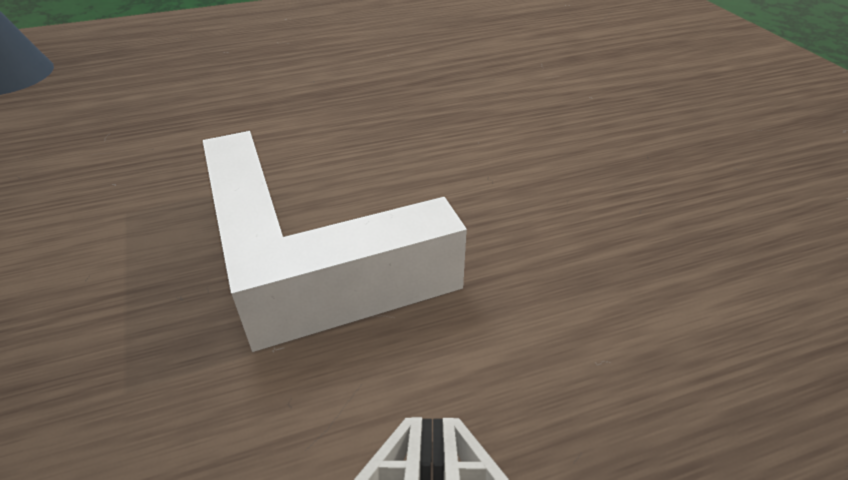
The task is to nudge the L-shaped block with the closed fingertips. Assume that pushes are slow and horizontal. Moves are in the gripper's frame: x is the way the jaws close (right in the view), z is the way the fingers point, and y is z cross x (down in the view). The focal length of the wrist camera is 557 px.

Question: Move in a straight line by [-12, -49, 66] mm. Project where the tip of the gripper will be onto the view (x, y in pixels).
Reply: [401, 212]

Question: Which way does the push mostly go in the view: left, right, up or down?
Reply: up

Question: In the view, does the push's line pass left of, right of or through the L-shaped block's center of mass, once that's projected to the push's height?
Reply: Right of it

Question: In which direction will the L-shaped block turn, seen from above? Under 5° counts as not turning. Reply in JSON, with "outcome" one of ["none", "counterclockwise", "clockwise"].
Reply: {"outcome": "counterclockwise"}

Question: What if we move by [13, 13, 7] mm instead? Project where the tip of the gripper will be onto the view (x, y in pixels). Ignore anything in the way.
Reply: [482, 464]

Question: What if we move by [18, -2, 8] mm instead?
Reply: [503, 407]

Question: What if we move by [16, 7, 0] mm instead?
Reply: [498, 456]

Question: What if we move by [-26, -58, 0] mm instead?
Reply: [324, 185]

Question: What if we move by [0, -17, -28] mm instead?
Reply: [432, 405]
